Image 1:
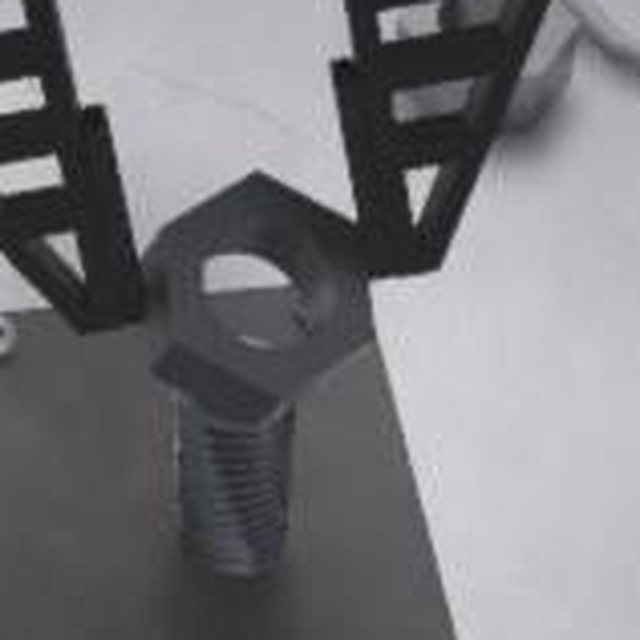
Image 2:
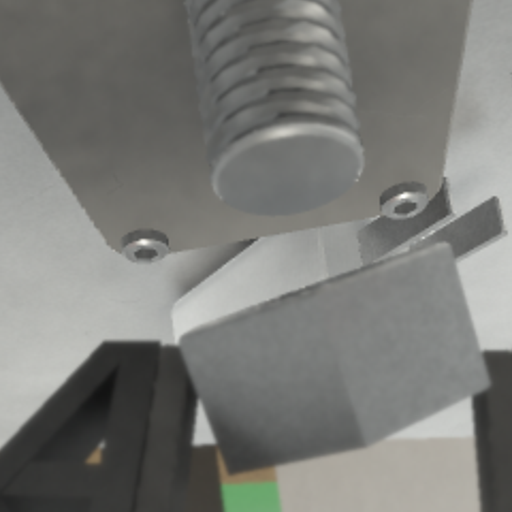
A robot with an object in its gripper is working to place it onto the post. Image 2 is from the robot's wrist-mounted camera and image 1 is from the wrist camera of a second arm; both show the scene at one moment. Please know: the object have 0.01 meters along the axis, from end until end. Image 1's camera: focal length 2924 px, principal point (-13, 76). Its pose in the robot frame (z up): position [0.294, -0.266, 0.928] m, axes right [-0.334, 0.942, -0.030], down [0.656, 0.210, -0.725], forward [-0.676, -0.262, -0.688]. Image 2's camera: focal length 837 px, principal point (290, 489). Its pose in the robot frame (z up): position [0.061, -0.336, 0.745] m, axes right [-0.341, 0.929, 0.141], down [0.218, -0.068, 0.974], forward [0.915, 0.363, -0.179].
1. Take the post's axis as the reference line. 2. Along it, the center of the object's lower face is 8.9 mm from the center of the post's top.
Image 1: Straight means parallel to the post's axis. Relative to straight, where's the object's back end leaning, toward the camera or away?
It's leaning toward the camera.

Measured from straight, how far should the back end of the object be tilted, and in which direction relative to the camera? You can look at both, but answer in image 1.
23°, away from the camera

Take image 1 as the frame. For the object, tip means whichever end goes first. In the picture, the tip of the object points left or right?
left

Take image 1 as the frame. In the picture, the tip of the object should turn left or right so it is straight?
right
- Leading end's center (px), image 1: (240, 316)
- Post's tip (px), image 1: (236, 378)
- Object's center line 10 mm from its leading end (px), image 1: (268, 283)
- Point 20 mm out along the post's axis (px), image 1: (242, 237)
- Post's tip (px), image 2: (288, 178)
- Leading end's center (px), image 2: (308, 288)
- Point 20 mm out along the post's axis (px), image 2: (328, 434)
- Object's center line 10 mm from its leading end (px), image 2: (350, 416)
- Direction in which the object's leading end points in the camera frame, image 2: [-0.33, -0.91, -0.24]
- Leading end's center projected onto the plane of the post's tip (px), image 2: (290, 177)
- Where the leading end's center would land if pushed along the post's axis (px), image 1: (238, 377)
